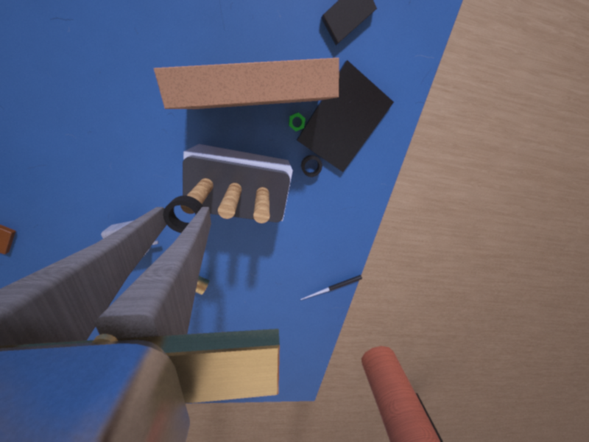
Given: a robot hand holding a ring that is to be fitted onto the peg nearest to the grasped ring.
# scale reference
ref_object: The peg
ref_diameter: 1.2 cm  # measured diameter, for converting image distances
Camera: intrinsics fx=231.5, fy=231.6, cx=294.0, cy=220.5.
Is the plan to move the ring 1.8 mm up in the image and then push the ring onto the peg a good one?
Yes. It's already straight, so go ahead.
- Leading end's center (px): (187, 211)
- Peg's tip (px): (189, 206)
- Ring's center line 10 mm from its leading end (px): (182, 217)
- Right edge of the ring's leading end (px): (204, 210)
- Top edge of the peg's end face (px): (187, 198)
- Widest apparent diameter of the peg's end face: 18 px
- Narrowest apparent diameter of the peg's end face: 15 px
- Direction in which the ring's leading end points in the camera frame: [-0.11, -0.43, 0.90]
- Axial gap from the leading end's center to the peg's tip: 5.3 mm
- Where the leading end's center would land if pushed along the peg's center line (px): (189, 208)
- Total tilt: 0 degrees
